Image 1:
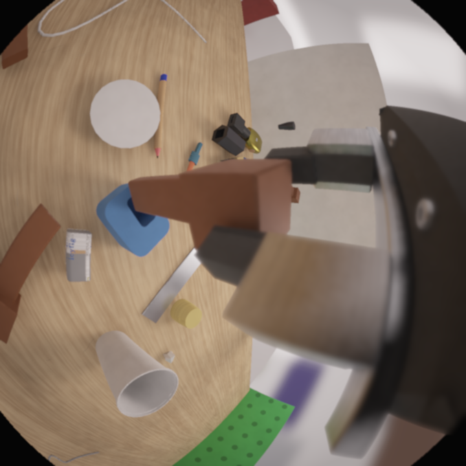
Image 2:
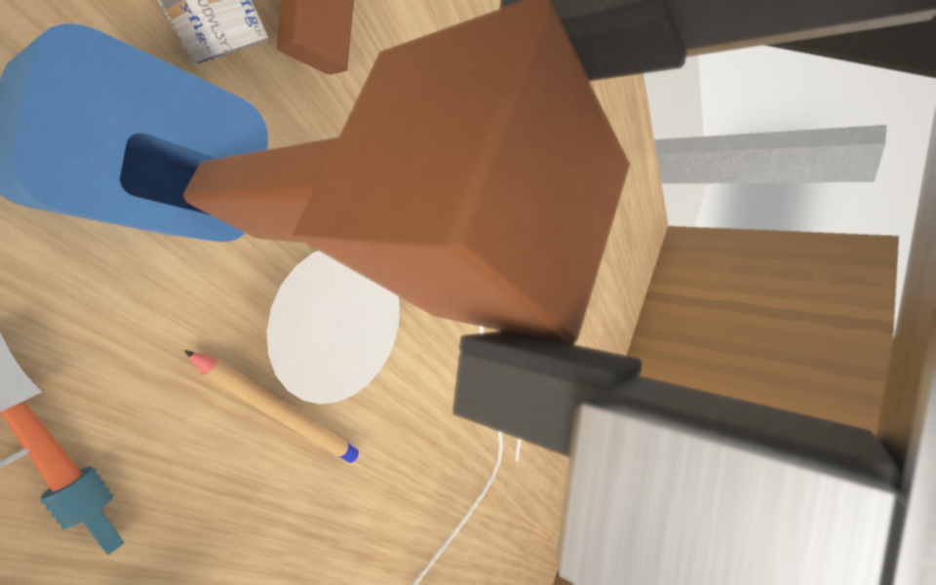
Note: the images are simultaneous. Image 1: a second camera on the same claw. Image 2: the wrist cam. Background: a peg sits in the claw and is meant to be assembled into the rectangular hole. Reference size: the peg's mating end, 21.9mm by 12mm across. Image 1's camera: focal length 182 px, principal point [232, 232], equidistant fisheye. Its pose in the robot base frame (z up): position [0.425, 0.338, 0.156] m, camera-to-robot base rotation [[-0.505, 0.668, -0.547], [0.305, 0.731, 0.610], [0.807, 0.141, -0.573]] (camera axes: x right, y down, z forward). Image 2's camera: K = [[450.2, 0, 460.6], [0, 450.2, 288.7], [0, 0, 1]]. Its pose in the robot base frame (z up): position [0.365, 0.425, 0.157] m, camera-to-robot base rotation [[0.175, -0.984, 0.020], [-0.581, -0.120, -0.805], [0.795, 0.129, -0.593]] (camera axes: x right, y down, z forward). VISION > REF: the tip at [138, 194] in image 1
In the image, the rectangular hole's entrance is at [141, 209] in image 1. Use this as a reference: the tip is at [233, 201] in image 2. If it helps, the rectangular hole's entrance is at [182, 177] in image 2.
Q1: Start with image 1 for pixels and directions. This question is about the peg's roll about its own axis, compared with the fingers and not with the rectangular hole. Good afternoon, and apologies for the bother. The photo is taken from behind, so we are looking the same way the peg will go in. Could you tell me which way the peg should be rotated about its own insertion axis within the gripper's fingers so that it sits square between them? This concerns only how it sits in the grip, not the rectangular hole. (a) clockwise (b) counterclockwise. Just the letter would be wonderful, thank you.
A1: b
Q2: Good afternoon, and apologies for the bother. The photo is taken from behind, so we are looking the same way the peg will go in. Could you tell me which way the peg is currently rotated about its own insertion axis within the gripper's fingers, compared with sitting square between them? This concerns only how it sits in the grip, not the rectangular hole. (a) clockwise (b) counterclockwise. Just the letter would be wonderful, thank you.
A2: a
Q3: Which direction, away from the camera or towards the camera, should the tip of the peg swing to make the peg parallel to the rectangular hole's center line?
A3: away
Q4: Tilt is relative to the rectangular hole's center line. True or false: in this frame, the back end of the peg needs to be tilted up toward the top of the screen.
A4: True
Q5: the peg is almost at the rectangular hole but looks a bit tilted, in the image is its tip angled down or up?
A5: its tip is angled up.
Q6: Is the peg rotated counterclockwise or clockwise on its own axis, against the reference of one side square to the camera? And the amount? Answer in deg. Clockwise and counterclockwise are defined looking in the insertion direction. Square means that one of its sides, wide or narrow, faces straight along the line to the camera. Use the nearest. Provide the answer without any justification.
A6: 23.4° counterclockwise
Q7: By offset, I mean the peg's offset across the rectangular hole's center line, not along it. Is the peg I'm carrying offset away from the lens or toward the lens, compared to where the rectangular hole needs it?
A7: It's offset toward the lens.
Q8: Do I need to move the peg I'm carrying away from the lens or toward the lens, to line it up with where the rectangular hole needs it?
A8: I need to move it away from the lens.
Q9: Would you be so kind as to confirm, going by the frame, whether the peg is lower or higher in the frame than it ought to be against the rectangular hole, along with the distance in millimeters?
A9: Higher, 10.8 mm
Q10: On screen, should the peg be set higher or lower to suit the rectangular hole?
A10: lower
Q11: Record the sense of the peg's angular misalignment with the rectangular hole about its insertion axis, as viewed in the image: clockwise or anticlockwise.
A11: clockwise
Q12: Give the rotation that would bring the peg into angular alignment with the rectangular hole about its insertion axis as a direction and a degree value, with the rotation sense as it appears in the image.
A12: anticlockwise 15.8 deg
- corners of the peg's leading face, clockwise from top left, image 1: [127, 181], [142, 176], [149, 205], [135, 212]
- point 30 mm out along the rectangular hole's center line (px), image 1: [163, 211]
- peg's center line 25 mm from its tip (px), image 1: [157, 195]
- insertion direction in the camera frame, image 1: [-0.81, -0.14, 0.57]
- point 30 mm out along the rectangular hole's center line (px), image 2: [244, 174]
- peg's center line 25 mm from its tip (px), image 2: [280, 200]
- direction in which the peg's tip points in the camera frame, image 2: [-0.75, -0.12, 0.65]
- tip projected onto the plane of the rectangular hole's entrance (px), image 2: [226, 201]
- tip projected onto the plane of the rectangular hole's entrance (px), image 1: [136, 194]
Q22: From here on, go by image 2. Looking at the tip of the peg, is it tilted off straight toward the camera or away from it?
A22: Away
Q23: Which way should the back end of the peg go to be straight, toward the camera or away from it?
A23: Away from the camera, by 3.8°.
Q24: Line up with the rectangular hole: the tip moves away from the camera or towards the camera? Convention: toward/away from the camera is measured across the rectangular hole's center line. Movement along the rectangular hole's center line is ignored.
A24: towards
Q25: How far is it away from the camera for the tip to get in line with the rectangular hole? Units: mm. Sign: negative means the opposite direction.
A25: -10.2
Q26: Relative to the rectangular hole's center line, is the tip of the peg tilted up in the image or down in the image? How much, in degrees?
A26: 1.4° down
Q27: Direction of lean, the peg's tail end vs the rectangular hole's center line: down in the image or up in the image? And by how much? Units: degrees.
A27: 1.4° up
